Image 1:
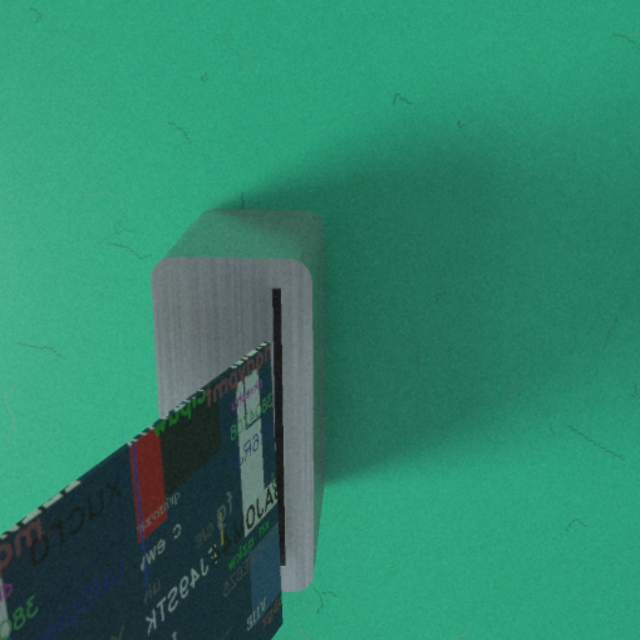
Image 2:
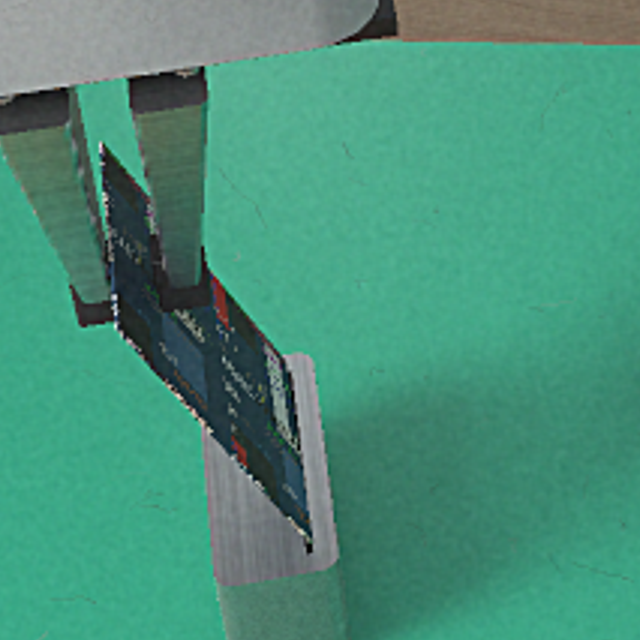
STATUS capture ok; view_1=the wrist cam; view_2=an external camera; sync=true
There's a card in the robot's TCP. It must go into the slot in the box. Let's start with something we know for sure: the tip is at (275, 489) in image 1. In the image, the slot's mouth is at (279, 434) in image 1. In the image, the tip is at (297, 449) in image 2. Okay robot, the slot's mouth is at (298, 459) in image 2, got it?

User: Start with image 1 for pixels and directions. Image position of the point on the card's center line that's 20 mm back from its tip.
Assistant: (213, 554)
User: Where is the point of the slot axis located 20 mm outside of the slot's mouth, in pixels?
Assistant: (265, 493)
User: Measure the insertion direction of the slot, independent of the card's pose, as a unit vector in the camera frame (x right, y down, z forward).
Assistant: [0.02, -0.29, 0.96]
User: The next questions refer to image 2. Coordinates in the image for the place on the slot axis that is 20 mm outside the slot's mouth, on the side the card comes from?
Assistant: (289, 403)
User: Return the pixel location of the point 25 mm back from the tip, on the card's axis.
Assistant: (246, 391)
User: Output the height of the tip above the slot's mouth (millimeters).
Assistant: 10 mm
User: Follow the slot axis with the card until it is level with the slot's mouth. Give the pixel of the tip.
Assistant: (302, 476)
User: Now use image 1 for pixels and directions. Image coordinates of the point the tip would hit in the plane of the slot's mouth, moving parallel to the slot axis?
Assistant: (281, 461)
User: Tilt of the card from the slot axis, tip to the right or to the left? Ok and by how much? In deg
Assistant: right, 20°
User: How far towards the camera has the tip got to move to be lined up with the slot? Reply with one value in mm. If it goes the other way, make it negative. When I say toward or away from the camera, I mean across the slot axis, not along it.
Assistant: 5
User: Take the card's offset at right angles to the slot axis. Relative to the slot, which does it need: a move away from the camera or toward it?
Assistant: toward
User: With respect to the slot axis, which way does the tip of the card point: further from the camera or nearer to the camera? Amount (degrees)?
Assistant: nearer, 6°
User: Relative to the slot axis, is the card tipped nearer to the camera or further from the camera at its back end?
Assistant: further
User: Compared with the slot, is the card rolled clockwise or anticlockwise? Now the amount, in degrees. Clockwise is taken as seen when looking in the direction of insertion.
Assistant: anticlockwise, 1°
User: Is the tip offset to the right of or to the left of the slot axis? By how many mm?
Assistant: right, 1 mm
